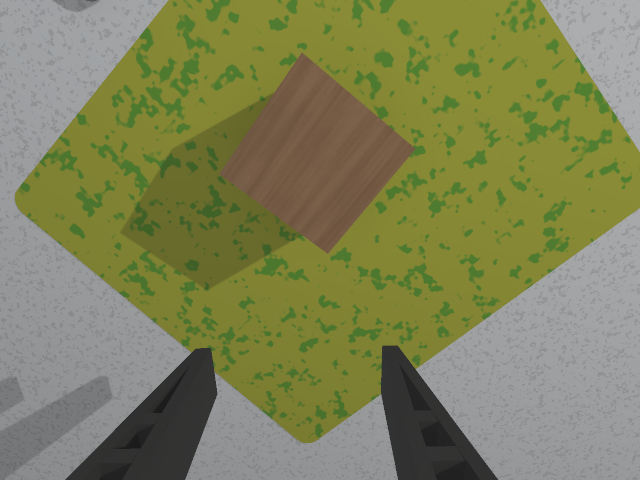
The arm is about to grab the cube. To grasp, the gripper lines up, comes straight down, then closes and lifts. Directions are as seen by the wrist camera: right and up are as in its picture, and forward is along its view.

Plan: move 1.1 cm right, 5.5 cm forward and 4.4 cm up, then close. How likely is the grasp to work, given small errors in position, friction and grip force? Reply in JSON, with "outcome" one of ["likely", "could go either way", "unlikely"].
{"outcome": "unlikely"}
